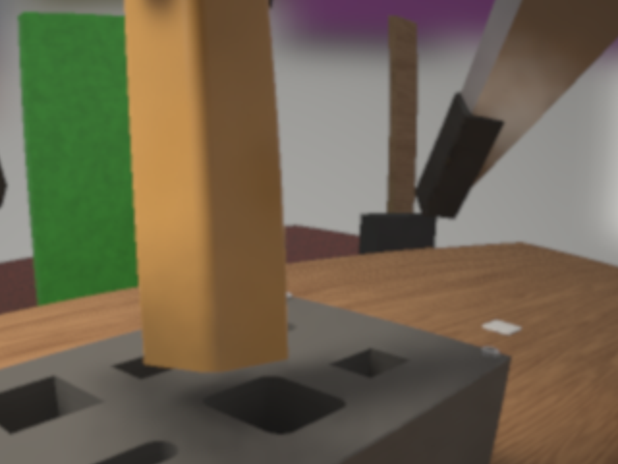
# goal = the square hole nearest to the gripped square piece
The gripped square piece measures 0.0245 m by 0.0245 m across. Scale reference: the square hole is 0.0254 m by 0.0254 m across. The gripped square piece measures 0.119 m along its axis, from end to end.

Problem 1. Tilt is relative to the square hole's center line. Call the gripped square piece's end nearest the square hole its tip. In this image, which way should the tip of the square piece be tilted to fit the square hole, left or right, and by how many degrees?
Left, 3 degrees
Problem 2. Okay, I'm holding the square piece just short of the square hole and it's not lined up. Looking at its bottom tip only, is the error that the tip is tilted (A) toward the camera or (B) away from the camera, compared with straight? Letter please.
A
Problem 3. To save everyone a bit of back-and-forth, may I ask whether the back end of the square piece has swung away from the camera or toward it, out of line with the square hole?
Away
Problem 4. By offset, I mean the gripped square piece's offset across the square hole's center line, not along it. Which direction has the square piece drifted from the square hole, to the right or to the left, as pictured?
It has drifted to the left.
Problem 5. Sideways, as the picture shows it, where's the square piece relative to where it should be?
Too far left
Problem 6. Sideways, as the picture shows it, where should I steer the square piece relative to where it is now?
Further right
